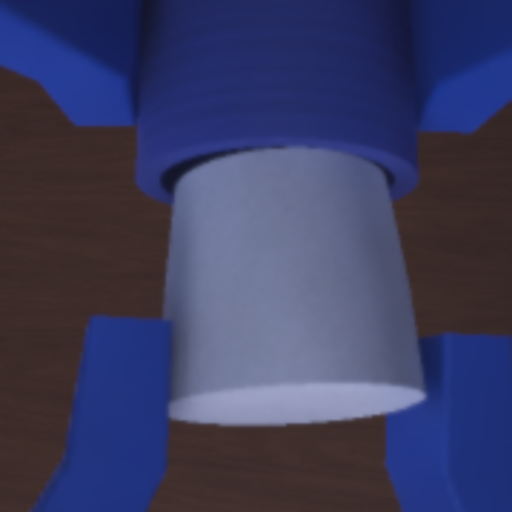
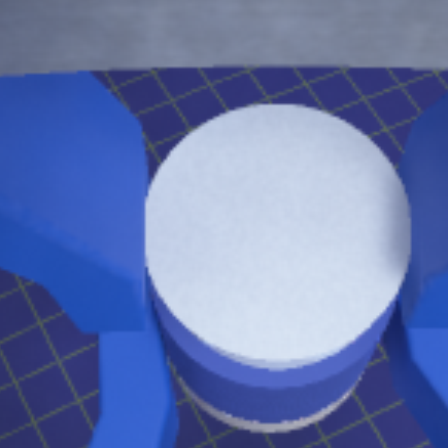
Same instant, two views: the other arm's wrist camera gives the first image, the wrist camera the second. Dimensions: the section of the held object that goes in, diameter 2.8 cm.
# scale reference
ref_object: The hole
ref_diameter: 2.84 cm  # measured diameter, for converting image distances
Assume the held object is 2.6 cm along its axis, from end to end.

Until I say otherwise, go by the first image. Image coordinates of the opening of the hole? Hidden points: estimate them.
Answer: (277, 183)
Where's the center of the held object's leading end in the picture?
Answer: (280, 190)
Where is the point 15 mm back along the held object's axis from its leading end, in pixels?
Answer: (287, 313)
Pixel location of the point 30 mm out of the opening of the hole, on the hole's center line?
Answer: (277, 434)
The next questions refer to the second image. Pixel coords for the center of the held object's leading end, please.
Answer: (276, 277)
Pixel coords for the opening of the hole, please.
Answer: (274, 266)
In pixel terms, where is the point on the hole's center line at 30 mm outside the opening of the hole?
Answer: (283, 178)
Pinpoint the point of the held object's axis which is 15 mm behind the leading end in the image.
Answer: (276, 251)
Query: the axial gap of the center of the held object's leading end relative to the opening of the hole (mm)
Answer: 1.4
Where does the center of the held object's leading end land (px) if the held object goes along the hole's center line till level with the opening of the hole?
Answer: (276, 280)
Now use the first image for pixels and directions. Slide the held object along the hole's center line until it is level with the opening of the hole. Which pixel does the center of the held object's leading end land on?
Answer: (280, 178)
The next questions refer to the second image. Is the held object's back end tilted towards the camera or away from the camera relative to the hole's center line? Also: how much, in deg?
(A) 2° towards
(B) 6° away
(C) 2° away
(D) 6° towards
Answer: D
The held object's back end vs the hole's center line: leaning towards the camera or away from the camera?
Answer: towards
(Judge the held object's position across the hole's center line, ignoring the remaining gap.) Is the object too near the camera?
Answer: Yes
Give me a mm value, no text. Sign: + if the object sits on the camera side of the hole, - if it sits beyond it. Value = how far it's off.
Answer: 2.1
